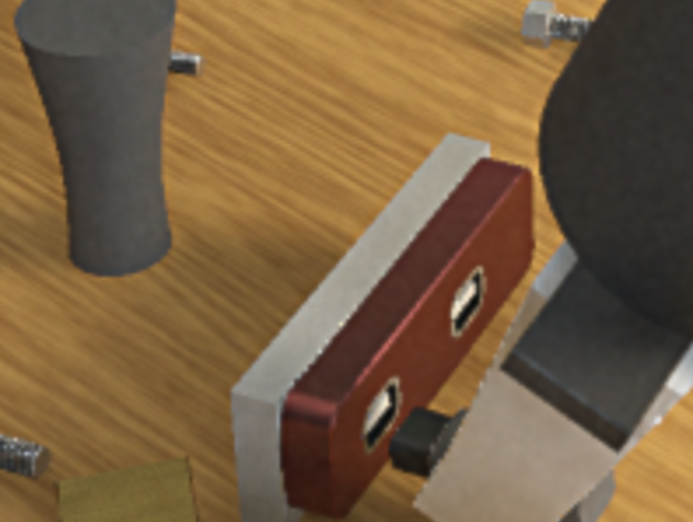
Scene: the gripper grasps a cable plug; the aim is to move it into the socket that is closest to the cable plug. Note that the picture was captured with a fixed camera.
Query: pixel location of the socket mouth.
(381, 414)

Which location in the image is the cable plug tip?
(405, 437)

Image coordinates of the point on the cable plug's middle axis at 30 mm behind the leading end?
(554, 482)

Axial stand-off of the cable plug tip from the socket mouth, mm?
7 mm

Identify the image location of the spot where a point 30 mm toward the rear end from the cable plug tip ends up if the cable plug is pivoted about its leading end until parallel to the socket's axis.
(560, 479)

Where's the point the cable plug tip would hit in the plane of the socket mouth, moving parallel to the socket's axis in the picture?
(367, 426)

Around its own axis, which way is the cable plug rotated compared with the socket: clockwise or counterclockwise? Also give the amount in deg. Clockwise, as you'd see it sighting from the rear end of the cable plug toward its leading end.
counterclockwise, 6°

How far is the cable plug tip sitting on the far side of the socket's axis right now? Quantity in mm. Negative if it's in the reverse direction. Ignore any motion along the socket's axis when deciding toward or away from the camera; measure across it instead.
-5

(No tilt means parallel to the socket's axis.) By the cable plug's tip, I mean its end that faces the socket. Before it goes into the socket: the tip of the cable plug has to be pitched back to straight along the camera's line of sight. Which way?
Toward the lens

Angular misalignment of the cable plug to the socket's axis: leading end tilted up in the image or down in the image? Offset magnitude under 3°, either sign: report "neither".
neither

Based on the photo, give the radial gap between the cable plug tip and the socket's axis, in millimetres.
5 mm
